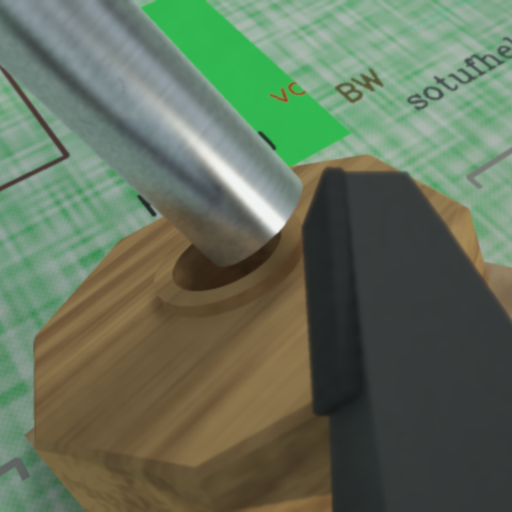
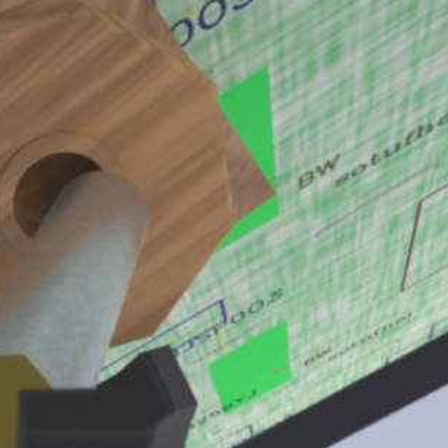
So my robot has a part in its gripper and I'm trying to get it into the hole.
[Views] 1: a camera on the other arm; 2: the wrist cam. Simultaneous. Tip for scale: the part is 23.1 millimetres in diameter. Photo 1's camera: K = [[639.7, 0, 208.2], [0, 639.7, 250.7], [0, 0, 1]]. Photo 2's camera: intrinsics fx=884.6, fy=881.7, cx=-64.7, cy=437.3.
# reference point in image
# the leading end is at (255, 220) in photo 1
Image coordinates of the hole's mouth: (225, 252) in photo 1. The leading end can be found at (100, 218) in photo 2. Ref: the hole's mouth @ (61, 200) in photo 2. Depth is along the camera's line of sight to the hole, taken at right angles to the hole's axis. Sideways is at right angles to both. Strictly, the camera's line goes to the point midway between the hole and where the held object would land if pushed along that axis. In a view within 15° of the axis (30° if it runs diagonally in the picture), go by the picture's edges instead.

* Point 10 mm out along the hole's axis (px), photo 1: (205, 212)
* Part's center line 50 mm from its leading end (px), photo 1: (56, 21)
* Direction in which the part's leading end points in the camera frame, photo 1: [0.68, 0.64, 0.35]
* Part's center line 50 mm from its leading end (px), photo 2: (60, 306)
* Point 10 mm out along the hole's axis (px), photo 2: (67, 215)
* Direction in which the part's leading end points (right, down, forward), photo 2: [0.30, -0.54, 0.78]
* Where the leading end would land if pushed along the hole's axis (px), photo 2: (96, 209)
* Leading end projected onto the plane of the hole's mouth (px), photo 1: (266, 243)
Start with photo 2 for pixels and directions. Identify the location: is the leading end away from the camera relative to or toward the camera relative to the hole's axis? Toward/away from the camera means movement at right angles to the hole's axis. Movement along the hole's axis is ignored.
Away
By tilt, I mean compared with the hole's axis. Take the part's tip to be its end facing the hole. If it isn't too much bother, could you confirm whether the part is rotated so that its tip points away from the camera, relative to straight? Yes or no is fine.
Yes
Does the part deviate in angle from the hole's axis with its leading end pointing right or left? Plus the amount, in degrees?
Right, 16.5 degrees
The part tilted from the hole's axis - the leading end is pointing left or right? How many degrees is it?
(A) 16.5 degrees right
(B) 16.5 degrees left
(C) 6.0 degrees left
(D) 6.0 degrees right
A
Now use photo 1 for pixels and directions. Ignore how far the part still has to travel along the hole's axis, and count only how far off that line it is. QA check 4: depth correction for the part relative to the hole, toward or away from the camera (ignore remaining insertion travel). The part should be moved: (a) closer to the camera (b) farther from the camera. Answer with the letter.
b
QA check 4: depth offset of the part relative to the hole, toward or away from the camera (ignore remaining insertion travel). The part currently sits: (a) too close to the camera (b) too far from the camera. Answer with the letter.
a
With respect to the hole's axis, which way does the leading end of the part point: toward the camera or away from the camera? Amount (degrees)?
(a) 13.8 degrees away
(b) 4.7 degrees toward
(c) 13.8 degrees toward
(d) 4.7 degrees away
b
